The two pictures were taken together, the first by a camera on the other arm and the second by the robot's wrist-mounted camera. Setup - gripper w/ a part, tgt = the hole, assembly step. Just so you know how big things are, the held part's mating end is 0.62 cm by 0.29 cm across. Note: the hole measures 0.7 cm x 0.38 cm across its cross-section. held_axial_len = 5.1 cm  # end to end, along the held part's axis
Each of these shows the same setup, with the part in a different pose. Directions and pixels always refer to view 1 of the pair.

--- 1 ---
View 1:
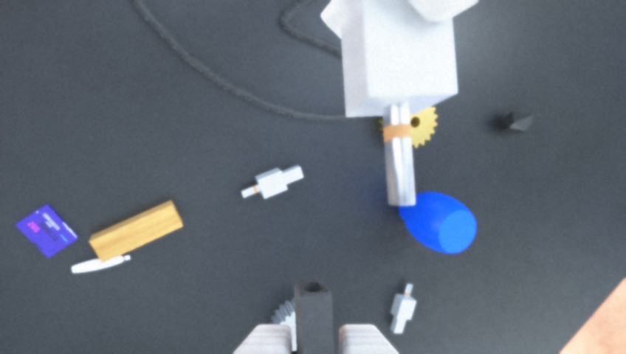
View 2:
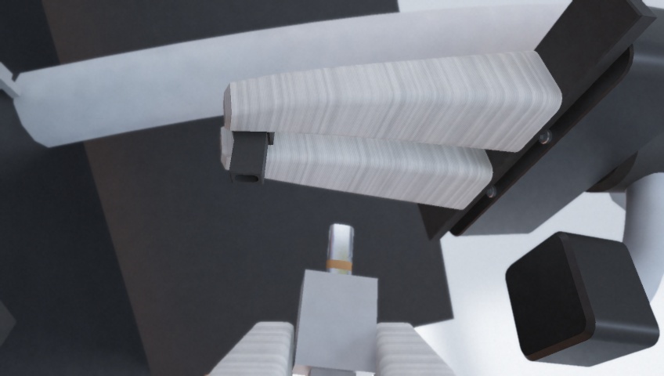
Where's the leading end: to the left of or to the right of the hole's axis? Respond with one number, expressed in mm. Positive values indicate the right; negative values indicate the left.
16.1
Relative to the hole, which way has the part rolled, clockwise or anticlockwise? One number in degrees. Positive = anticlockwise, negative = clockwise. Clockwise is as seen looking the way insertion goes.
-5.6
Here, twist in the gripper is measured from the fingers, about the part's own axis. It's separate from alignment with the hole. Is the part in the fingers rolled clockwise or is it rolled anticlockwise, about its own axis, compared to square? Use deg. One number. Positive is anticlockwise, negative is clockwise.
-8.4
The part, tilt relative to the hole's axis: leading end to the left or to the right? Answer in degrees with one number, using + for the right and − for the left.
1.6

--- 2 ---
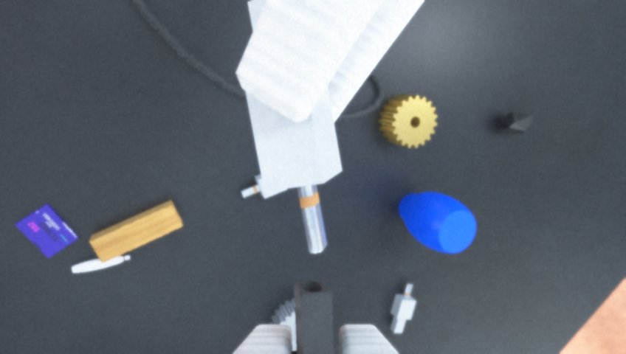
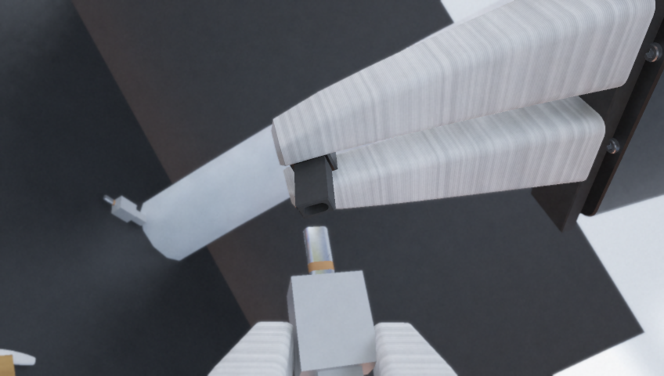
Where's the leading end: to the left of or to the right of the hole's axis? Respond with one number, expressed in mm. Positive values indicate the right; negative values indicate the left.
1.6
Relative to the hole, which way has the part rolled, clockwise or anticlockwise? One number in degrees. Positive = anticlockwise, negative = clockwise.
-28.1
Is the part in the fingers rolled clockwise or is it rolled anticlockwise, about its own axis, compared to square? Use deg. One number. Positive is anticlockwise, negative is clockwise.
-9.6
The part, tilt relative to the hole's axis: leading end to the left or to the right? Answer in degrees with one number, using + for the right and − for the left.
8.0

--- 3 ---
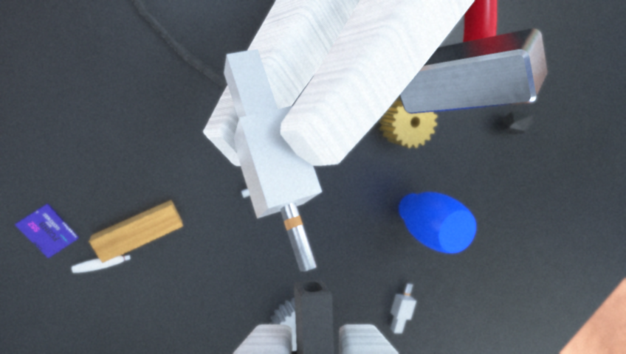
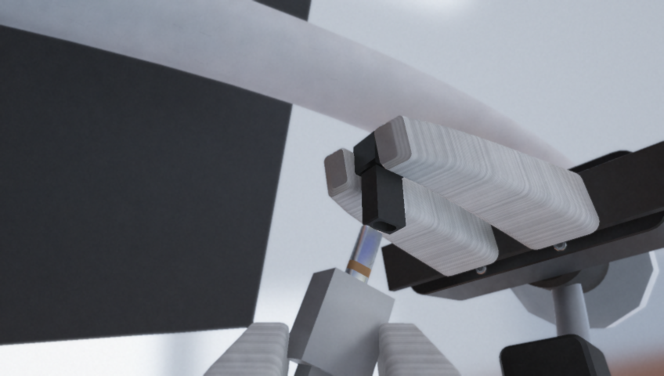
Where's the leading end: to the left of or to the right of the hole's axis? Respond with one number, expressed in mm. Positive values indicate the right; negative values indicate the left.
-0.7
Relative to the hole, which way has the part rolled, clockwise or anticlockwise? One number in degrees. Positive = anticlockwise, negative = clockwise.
6.6
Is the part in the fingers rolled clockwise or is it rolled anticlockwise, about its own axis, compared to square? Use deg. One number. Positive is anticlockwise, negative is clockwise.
-28.7
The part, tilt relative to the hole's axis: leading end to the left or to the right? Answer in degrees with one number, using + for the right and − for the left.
16.3

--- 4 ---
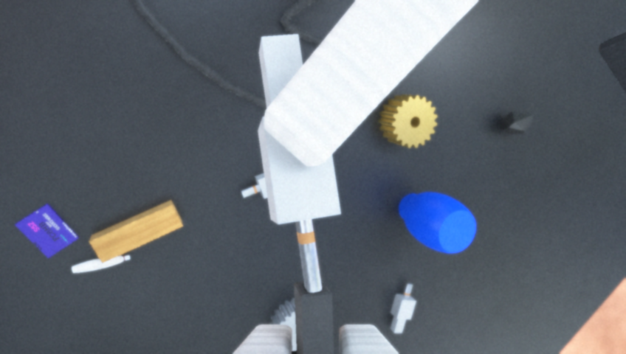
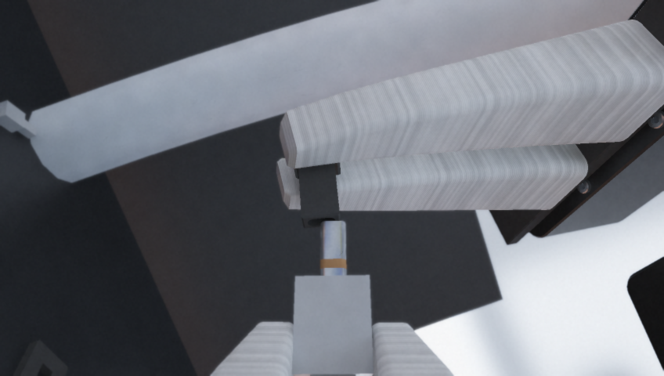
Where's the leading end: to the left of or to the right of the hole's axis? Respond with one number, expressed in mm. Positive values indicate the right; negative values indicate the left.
0.3
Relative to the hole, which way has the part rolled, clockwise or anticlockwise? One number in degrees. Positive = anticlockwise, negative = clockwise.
-0.5
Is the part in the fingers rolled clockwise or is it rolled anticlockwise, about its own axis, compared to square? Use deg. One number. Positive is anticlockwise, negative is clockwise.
2.1
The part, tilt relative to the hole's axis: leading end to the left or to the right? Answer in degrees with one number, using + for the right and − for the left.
6.2

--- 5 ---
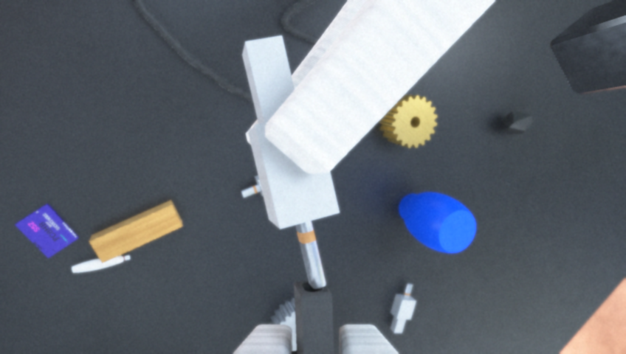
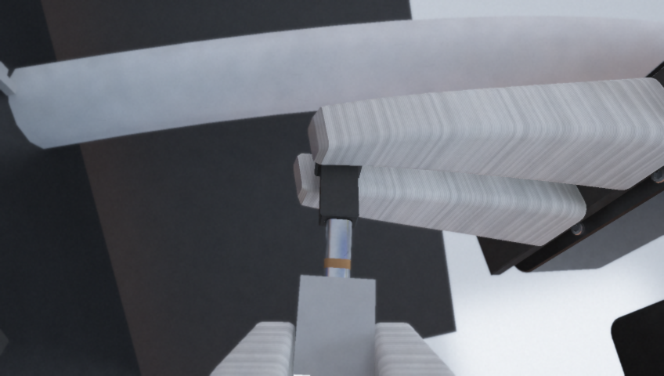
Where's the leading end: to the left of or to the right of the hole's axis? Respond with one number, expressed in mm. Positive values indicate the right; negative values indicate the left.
1.2
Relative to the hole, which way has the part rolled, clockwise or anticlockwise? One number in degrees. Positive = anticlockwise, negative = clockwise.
1.8
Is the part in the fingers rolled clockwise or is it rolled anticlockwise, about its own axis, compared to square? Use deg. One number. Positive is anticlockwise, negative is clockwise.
-3.4
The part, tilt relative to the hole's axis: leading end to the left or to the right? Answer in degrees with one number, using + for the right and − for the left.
11.1
